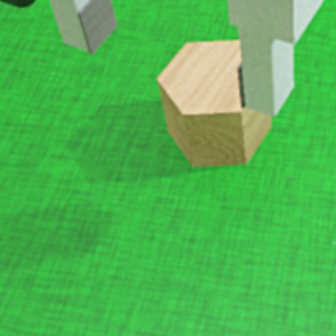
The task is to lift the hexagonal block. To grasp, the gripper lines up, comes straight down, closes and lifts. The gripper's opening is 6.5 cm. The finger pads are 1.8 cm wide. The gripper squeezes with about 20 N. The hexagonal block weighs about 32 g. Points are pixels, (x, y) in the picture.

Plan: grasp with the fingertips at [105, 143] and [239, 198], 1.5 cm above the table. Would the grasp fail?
Yes
